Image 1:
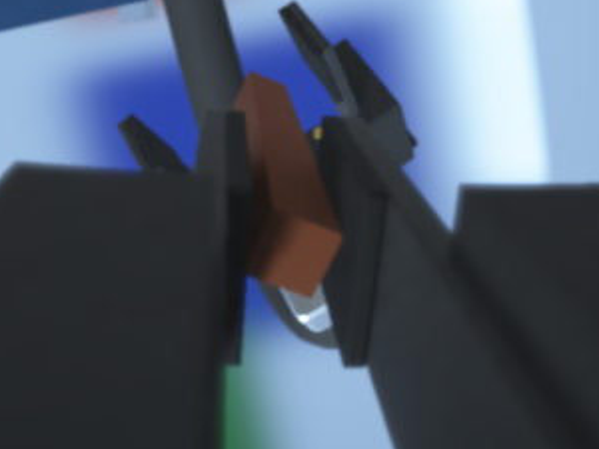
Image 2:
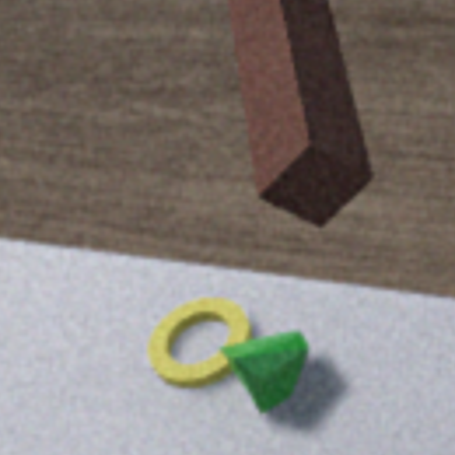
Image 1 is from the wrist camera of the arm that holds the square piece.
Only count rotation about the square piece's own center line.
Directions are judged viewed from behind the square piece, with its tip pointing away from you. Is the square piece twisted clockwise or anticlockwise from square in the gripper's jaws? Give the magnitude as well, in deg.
20° clockwise
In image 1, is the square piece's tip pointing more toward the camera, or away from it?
away
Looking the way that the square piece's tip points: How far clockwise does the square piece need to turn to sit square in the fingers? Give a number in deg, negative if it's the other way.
-20
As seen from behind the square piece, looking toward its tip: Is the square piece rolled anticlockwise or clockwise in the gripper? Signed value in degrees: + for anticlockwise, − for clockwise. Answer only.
-20
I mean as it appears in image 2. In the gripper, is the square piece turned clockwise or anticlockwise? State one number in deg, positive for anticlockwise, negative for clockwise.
20
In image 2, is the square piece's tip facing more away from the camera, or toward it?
toward
